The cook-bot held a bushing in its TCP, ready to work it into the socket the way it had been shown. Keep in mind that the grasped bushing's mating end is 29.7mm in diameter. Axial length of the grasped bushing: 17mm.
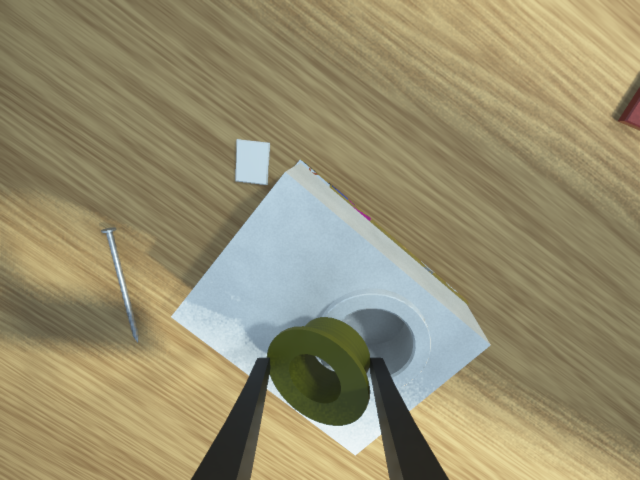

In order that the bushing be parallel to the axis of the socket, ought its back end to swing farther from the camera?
no
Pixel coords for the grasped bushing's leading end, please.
(334, 350)
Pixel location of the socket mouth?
(372, 345)
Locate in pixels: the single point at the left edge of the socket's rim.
(332, 343)
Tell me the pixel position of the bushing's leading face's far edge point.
(335, 380)
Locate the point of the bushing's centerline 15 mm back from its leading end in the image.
(316, 375)
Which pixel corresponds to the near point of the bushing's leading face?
(333, 318)
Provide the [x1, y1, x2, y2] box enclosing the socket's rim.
[332, 310, 413, 379]
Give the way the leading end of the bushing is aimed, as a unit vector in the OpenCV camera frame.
[0.45, -0.34, 0.83]
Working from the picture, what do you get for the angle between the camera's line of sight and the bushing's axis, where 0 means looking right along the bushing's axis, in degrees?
45 degrees
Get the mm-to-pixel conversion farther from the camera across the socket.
2.1
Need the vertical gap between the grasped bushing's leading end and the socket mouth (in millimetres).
7.0 mm
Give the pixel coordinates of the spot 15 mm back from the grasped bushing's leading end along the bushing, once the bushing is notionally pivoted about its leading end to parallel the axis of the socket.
(331, 375)
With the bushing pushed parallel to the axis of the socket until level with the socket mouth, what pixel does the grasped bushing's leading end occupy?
(335, 340)
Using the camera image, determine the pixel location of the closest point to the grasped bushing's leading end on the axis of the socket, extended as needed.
(373, 356)
